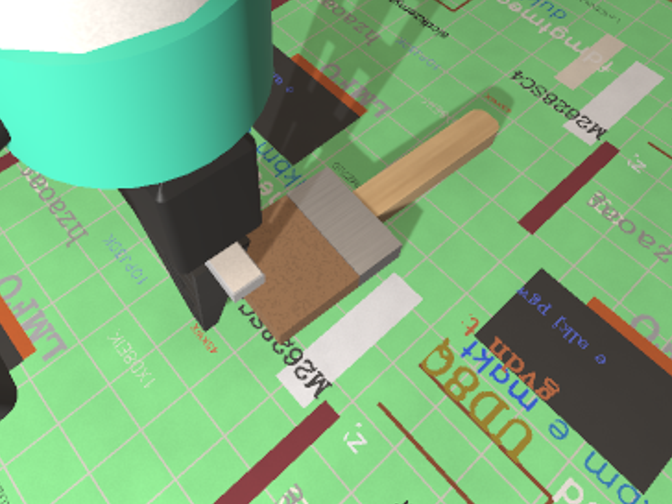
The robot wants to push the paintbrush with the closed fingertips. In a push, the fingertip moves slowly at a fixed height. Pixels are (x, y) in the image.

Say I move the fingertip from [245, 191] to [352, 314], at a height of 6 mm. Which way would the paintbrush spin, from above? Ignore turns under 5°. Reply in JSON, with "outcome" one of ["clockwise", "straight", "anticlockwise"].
{"outcome": "anticlockwise"}
